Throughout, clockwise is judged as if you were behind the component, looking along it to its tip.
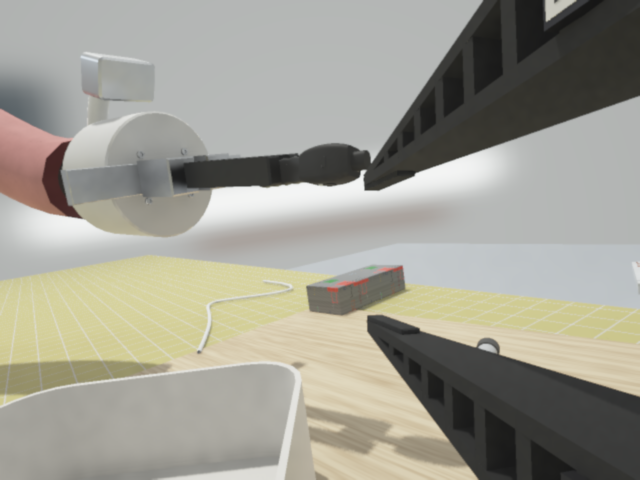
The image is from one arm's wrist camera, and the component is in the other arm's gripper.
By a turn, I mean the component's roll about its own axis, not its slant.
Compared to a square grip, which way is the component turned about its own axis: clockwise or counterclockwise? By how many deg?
counterclockwise, 16°
